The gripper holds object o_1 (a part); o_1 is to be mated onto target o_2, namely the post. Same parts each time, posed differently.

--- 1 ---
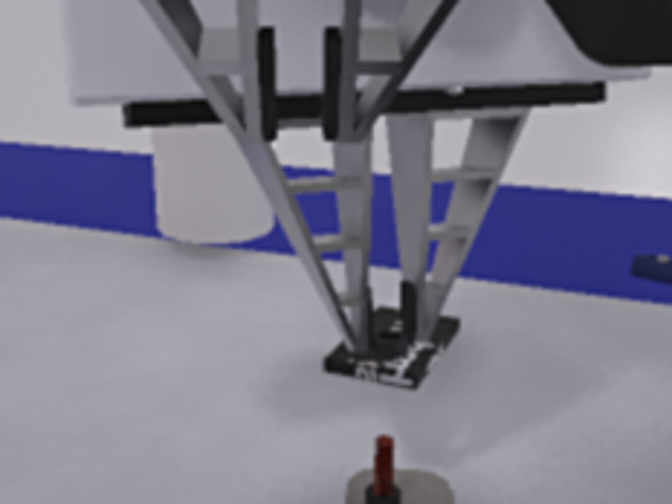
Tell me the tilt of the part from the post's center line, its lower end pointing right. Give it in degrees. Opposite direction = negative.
-2
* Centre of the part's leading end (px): [388, 352]
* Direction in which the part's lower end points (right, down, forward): [-0.02, 0.94, 0.33]

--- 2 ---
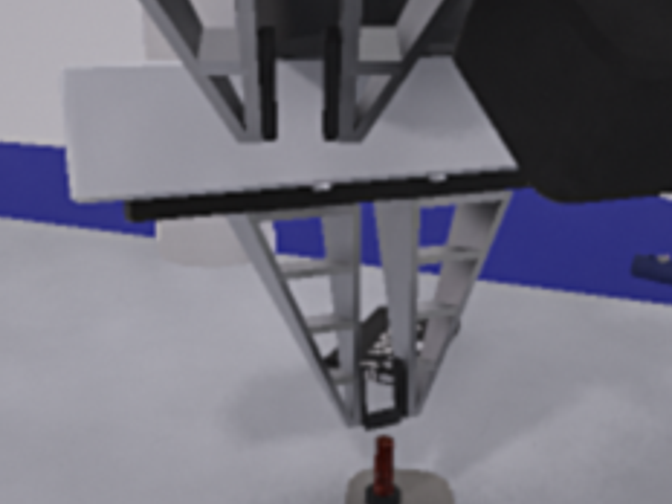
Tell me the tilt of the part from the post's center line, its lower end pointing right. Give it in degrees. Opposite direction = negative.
+16
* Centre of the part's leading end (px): [383, 427]
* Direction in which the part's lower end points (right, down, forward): [0.22, 0.96, -0.17]

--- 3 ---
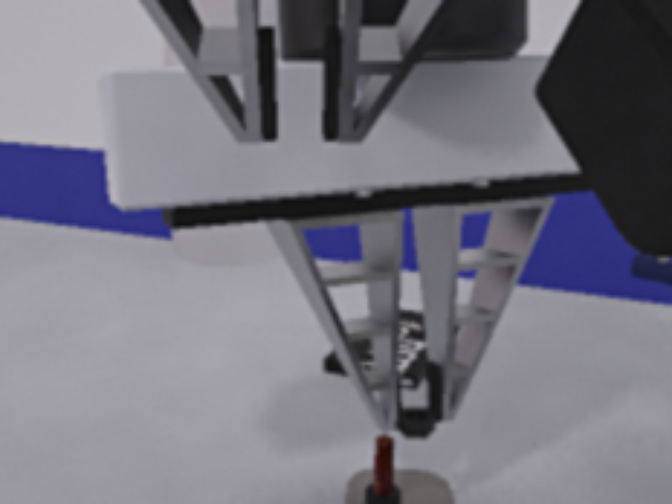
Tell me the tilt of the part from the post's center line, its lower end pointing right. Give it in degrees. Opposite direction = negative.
+2
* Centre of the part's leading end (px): [416, 430]
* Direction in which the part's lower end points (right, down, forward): [0.06, 0.92, 0.39]

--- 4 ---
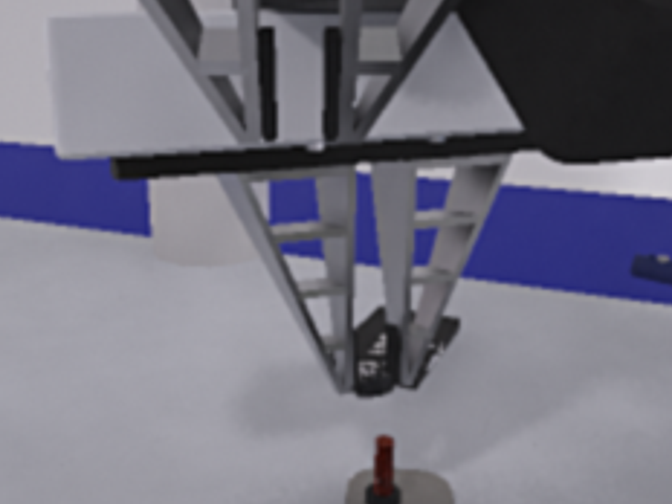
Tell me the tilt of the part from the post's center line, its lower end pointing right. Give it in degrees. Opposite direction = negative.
+13
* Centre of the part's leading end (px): [375, 394]
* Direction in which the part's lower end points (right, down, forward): [0.19, 0.98, 0.02]

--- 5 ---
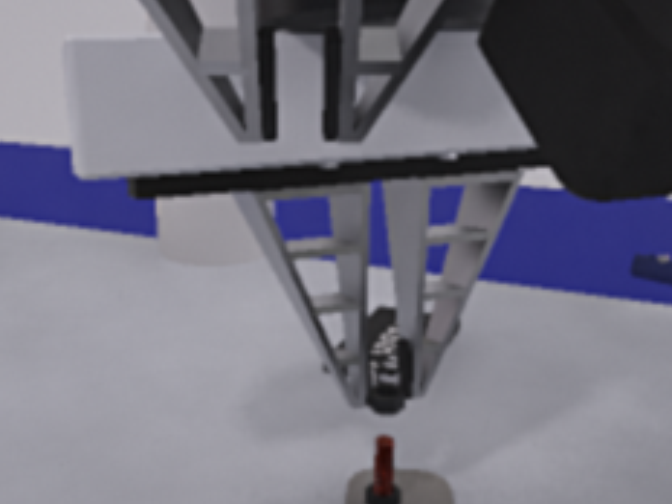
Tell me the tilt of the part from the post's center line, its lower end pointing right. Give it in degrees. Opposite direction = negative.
0
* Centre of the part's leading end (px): [385, 407]
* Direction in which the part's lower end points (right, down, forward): [0.00, 0.95, 0.33]

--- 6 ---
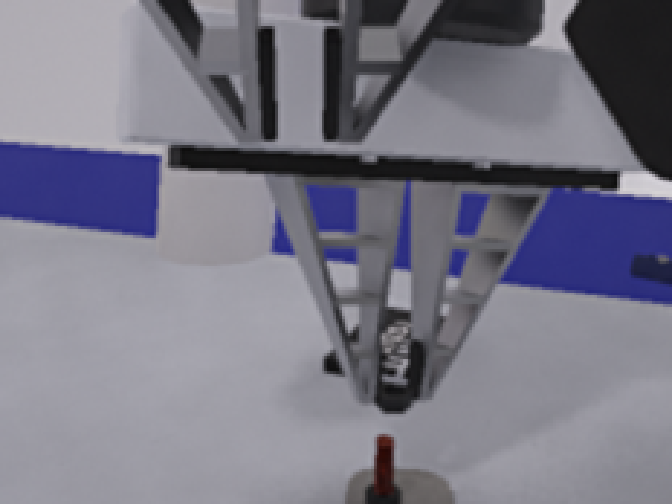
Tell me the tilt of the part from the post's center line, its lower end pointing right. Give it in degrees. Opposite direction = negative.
0
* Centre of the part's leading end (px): [393, 406]
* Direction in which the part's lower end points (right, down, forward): [0.00, 0.95, 0.33]

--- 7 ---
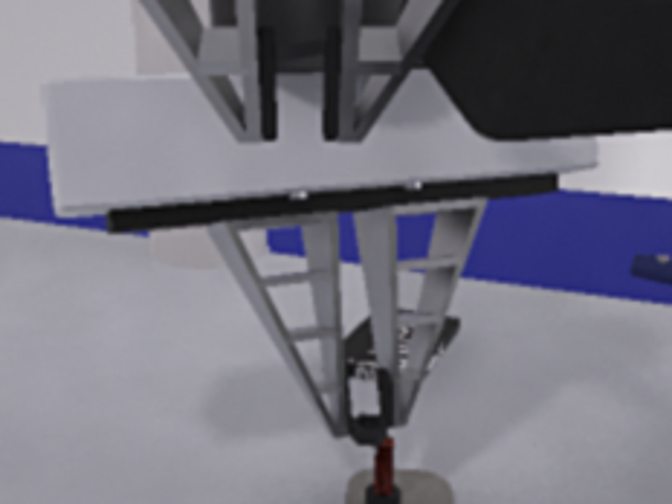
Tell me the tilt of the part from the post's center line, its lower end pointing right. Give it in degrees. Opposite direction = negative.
-1
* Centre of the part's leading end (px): [367, 437]
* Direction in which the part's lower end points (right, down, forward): [-0.01, 0.92, 0.38]

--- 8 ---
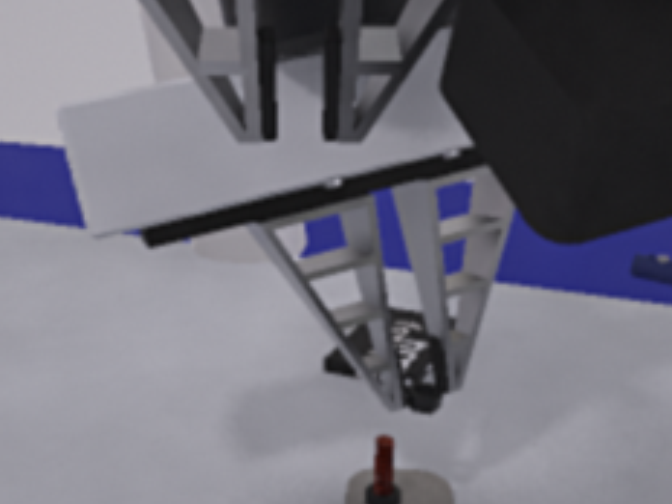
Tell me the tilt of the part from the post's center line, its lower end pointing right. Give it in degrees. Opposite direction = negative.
-6
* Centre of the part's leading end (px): [421, 405]
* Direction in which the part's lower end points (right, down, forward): [-0.10, 0.91, 0.41]
